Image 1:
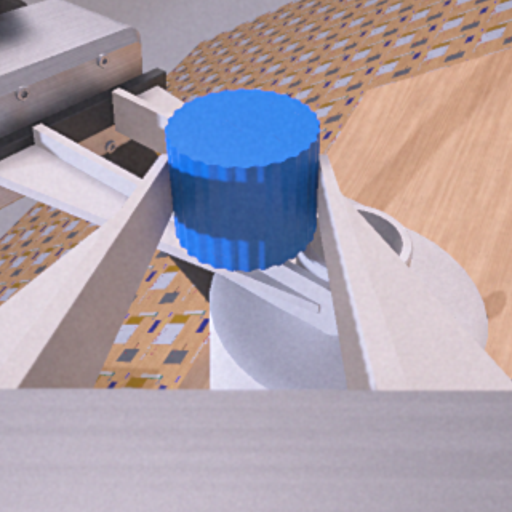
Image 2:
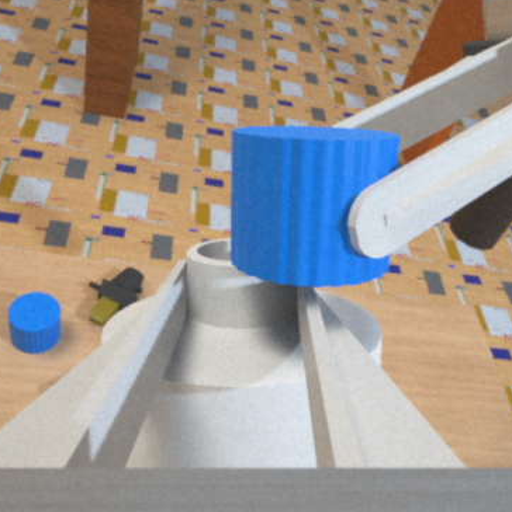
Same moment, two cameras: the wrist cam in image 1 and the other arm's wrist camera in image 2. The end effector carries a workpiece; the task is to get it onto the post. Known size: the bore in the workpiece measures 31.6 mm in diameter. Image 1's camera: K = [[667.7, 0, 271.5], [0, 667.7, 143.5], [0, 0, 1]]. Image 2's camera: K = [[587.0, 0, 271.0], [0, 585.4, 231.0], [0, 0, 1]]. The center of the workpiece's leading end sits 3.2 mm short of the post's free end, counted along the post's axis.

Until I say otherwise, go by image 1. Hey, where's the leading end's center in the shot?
(246, 223)
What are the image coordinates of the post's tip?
(355, 238)
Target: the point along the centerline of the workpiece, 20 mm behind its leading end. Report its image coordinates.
(244, 159)
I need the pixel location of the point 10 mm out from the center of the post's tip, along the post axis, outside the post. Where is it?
(359, 208)
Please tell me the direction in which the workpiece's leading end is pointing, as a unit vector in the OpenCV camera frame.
[0.00, 0.85, 0.53]
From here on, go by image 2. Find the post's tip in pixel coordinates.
(242, 249)
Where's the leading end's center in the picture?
(309, 260)
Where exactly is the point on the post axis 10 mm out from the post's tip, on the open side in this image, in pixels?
(242, 214)
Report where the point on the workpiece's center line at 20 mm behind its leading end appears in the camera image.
(312, 176)
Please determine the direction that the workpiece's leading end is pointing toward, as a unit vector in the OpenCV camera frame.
[-0.03, 0.97, 0.25]
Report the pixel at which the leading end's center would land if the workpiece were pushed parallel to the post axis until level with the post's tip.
(308, 273)
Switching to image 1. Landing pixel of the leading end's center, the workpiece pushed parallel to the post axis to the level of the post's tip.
(245, 232)
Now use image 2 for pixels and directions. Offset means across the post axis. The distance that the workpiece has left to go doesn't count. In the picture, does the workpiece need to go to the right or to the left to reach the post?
It needs to go to the left.
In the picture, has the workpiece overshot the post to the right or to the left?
It has overshot to the right.
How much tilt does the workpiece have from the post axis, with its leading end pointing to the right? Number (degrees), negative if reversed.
-1
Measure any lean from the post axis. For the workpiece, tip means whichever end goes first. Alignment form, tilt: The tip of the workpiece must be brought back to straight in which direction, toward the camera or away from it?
The tip must be brought back 2° toward the camera.
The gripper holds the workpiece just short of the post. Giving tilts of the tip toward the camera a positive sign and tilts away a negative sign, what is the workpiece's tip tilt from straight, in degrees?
-2°
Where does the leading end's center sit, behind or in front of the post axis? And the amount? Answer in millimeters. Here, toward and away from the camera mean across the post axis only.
in front, 24 mm
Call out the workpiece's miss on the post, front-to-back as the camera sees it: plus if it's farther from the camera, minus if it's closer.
-24 mm
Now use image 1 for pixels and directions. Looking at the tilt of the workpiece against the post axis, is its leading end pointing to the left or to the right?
right
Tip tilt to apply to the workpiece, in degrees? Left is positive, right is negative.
+3°
